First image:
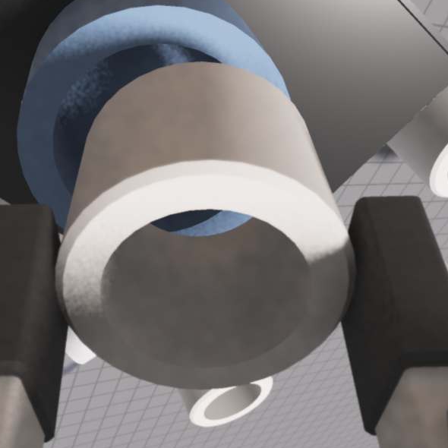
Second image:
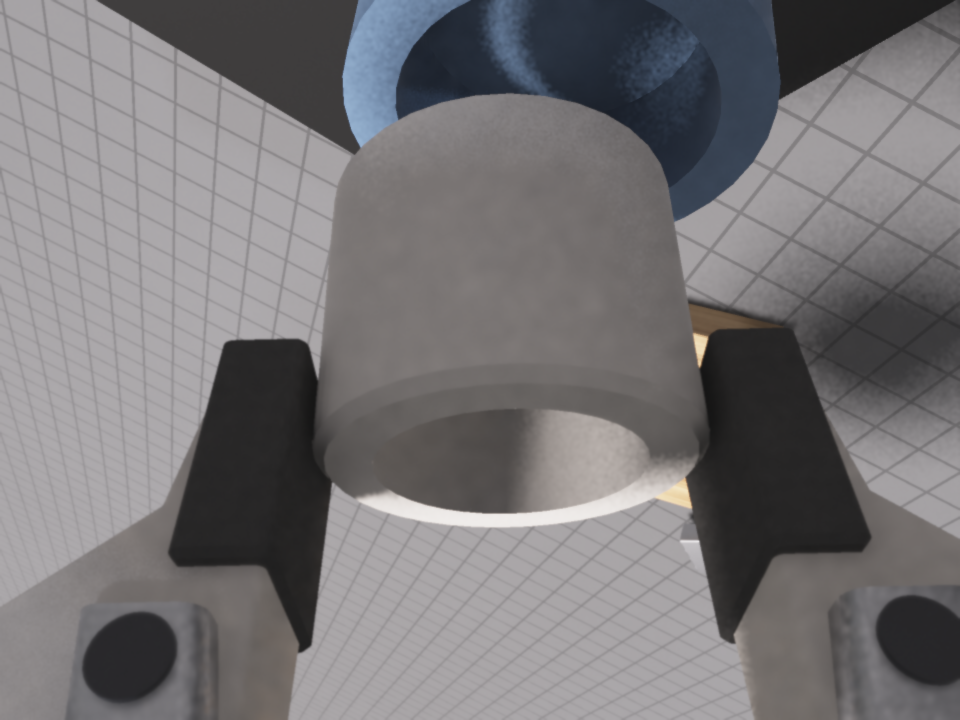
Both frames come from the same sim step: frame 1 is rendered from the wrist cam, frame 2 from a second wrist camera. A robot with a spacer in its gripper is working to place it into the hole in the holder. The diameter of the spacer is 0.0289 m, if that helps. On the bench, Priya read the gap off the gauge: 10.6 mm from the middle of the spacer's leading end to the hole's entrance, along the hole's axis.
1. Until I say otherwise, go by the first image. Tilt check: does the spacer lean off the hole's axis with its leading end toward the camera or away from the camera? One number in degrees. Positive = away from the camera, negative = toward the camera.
-1.0
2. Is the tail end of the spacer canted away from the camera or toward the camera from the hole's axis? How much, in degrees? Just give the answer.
away, 1.0°
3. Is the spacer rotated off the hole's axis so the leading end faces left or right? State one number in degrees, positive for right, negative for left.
6.2
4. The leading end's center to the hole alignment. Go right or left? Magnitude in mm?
left, 4.3 mm
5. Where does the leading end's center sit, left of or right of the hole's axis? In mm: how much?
right, 4.3 mm
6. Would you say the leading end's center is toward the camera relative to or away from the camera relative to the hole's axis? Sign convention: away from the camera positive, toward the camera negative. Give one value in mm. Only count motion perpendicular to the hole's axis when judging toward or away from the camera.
-0.7
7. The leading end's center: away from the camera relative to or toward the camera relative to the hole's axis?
toward
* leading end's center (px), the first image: [198, 172]
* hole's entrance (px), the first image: [158, 147]
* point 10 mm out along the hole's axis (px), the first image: [165, 181]
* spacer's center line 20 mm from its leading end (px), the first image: [204, 275]
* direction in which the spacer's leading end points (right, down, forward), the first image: [-0.01, -0.58, 0.82]
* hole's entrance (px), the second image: [555, 120]
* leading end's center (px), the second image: [501, 221]
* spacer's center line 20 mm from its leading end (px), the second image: [509, 430]
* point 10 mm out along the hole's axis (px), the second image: [550, 208]
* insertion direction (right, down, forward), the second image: [0.08, -0.89, 0.46]
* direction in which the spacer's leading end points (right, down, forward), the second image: [-0.02, -0.87, 0.49]
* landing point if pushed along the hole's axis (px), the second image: [509, 129]
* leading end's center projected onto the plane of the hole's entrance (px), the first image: [187, 135]
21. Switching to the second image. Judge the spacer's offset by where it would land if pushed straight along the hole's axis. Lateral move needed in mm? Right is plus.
4.1 mm
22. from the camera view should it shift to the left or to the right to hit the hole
to the right
